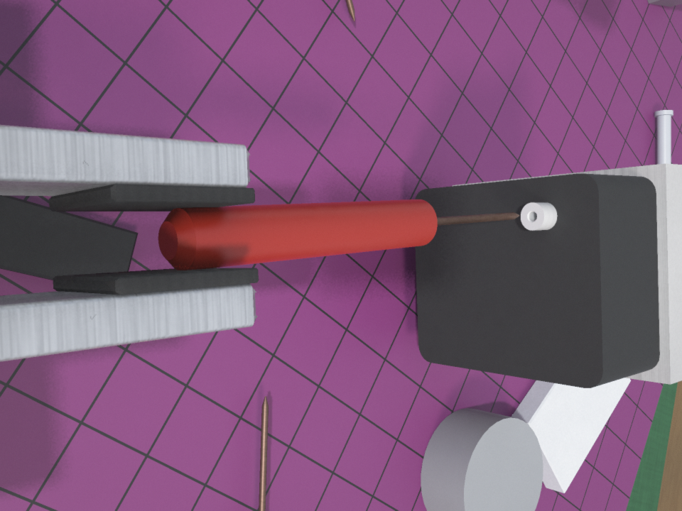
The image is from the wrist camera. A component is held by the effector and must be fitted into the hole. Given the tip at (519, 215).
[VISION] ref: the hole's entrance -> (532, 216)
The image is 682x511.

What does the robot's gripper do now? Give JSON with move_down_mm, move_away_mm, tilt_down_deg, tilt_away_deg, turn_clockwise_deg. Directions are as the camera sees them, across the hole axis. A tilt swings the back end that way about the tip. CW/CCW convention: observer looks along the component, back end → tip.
{"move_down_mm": 0.3, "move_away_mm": -2.6, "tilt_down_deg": -2, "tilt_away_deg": 4, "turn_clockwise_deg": 0}
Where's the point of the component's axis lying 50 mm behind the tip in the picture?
(384, 225)
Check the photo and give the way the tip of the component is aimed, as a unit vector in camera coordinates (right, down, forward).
[0.73, -0.08, 0.68]
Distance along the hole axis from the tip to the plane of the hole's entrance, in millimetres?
1.9 mm
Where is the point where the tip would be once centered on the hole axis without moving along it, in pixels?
(527, 216)
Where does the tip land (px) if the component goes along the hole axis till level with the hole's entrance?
(523, 215)
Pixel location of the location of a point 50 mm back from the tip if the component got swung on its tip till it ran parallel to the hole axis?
(371, 218)
